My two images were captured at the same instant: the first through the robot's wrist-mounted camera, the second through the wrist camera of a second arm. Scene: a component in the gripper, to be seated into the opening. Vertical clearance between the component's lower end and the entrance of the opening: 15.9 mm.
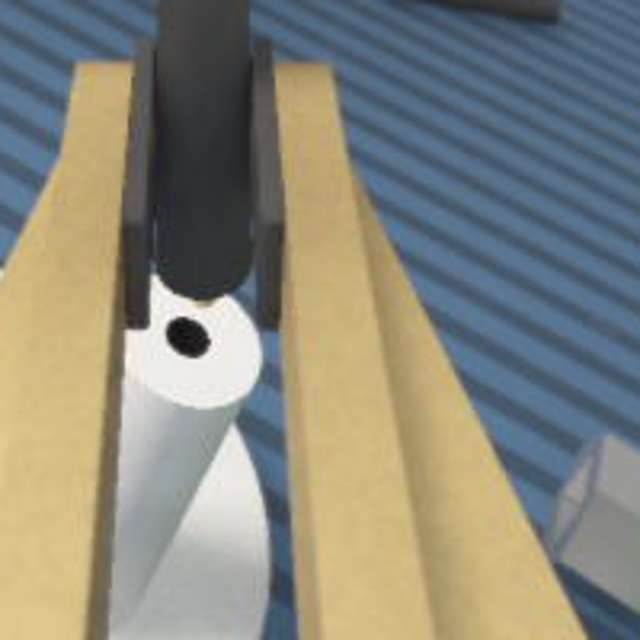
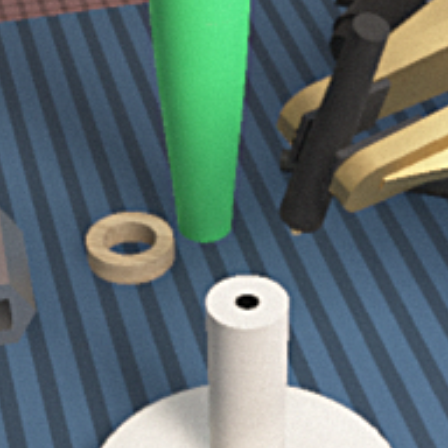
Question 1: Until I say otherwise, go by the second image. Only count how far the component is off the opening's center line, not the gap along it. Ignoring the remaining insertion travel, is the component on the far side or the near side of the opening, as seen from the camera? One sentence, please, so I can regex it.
It is on the far side.

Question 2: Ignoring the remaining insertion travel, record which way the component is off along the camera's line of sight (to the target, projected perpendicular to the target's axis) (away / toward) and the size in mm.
Away, 3.1 mm

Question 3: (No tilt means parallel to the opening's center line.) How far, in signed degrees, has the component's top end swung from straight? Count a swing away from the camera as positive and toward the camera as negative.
-14°

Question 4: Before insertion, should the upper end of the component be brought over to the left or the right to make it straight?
left

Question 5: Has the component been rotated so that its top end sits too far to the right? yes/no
yes

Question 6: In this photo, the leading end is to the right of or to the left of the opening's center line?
Right

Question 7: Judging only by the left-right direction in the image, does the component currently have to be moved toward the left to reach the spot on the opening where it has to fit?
Yes
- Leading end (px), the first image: (203, 300)
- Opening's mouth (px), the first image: (187, 337)
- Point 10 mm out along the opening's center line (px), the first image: (217, 274)
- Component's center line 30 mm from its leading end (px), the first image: (203, 48)
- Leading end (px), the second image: (295, 230)
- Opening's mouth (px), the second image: (247, 301)
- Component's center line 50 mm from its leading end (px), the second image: (363, 48)
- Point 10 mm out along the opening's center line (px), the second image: (247, 263)
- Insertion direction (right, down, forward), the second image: [0.01, 0.72, 0.69]
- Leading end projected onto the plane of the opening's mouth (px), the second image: (293, 292)
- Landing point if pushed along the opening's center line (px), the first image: (153, 406)

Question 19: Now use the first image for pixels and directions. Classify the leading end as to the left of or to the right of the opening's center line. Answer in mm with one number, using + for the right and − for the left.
-0.2

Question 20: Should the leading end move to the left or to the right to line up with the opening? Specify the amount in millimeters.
Right, 0.2 mm
